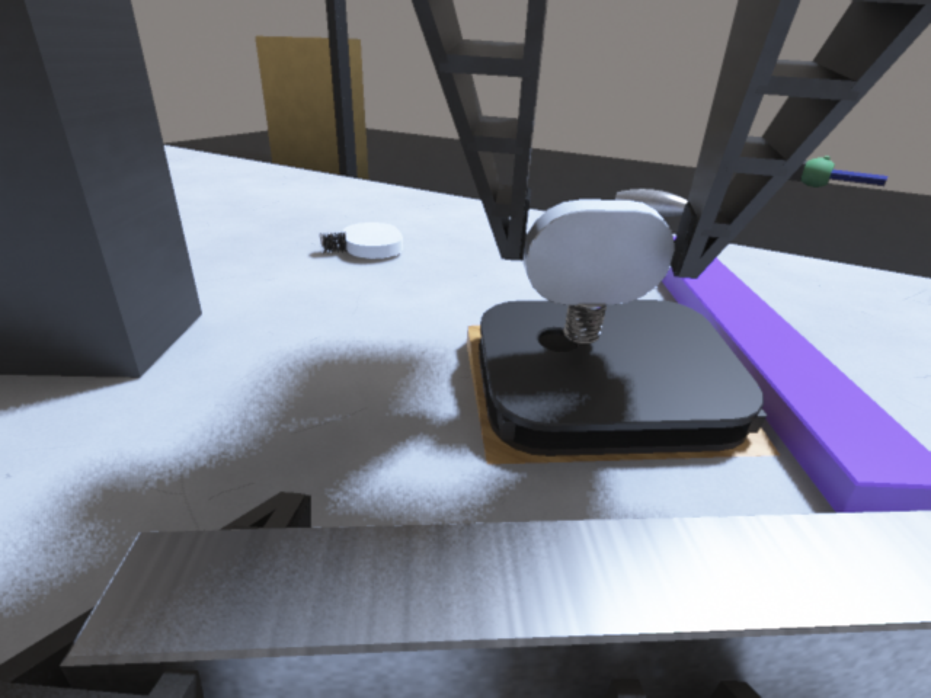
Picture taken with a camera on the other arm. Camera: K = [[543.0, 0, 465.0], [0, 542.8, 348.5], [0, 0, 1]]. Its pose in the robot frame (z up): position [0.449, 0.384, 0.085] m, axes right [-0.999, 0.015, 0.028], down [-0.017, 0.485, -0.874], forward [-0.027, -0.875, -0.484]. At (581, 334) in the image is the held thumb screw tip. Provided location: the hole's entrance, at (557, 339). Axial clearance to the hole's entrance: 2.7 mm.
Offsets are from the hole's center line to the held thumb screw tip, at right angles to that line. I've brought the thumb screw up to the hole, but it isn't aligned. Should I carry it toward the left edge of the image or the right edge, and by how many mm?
The left edge, 6.0 mm

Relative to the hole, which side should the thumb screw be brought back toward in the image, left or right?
Left

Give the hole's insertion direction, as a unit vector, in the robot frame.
[0.01, -0.13, -0.99]

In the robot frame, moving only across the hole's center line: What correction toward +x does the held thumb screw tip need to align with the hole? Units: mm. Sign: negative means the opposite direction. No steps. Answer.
5.9

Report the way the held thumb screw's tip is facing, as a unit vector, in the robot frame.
[0.01, -0.13, -0.99]

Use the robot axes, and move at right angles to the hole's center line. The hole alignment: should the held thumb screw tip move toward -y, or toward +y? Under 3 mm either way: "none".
none

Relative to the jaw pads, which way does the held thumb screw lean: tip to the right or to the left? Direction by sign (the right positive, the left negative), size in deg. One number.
0
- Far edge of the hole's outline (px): (560, 328)
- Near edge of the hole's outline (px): (555, 350)
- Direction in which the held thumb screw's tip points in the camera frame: [-0.04, 0.80, 0.60]
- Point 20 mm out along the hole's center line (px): (568, 275)
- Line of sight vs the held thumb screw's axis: 56 degrees
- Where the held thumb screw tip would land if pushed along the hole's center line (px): (579, 342)
